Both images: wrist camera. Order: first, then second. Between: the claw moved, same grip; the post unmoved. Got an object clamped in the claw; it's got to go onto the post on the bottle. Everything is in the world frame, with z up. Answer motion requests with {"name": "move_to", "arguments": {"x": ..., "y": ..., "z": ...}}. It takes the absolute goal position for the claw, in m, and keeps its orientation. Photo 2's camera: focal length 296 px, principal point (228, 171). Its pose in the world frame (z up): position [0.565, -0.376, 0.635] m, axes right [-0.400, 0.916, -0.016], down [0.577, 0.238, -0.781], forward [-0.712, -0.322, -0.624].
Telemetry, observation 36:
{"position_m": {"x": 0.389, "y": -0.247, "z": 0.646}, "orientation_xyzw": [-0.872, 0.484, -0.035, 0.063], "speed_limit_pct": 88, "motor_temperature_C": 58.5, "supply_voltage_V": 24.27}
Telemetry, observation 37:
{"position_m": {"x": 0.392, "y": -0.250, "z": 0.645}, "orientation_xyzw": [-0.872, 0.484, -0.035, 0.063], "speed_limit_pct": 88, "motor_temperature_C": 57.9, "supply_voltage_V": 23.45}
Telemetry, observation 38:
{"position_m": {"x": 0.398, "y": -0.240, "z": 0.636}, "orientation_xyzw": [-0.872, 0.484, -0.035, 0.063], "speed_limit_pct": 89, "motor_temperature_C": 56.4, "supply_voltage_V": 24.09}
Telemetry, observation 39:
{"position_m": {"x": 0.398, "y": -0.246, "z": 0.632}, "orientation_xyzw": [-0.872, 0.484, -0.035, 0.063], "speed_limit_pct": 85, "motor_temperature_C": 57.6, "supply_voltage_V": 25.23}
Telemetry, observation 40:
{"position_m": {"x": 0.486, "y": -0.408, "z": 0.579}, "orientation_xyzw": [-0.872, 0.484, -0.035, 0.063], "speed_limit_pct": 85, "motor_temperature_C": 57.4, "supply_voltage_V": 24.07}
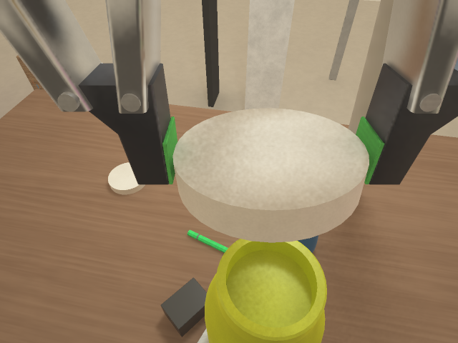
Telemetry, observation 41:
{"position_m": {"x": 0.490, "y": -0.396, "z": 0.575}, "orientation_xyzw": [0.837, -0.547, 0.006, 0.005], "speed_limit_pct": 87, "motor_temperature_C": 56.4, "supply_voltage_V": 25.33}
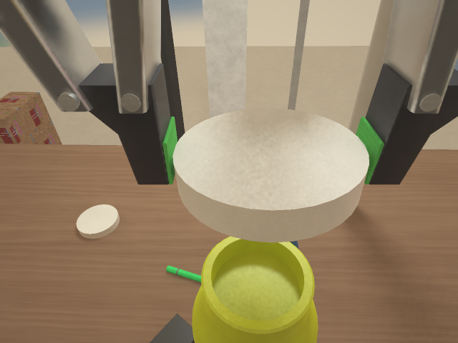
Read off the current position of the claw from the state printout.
{"x": 0.490, "y": -0.396, "z": 0.575}

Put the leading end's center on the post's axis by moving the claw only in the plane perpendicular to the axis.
{"name": "move_to", "arguments": {"x": 0.488, "y": -0.397, "z": 0.575}}

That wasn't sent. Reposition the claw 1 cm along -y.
{"name": "move_to", "arguments": {"x": 0.490, "y": -0.406, "z": 0.575}}
